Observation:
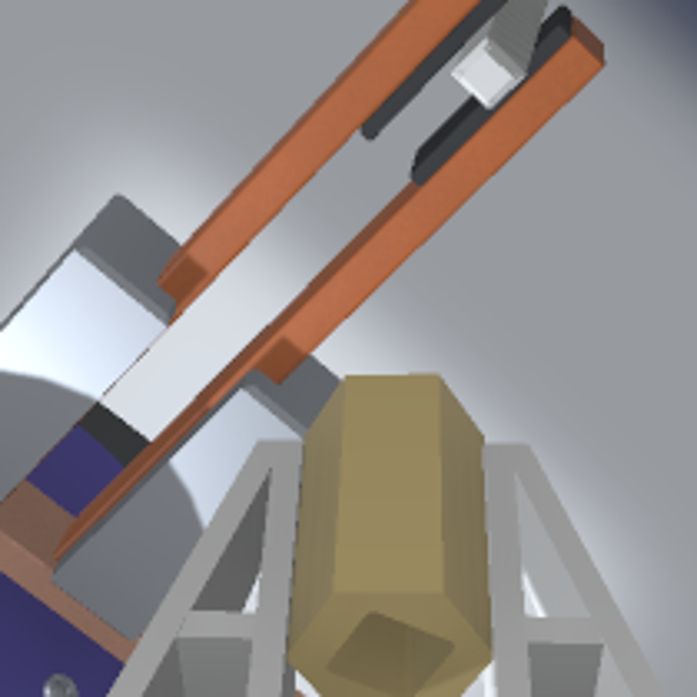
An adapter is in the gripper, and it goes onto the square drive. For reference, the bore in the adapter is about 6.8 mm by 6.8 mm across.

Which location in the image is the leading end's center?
(393, 433)
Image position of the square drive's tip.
(487, 77)
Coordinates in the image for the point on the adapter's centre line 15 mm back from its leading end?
(391, 567)
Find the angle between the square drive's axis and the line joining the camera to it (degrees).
23
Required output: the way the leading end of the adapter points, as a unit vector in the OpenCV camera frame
[0.01, -0.63, 0.78]
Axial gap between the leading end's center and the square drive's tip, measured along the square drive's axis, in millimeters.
69.1 mm
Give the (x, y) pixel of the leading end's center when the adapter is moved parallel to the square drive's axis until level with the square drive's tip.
(503, 100)
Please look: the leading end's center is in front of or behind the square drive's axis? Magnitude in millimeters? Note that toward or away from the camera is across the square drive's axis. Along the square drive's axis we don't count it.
2.0 mm behind
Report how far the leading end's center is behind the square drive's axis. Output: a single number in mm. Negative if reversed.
2.0
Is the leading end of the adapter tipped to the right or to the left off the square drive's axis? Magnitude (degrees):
11° left
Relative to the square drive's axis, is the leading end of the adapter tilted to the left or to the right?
Left
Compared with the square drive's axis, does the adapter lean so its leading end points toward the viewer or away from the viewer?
Toward
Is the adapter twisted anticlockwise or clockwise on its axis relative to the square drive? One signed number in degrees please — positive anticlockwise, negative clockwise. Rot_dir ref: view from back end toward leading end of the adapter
12
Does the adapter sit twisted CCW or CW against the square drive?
It sits twisted 12° CCW.
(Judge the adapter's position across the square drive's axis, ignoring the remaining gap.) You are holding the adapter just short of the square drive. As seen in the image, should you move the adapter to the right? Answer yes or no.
No
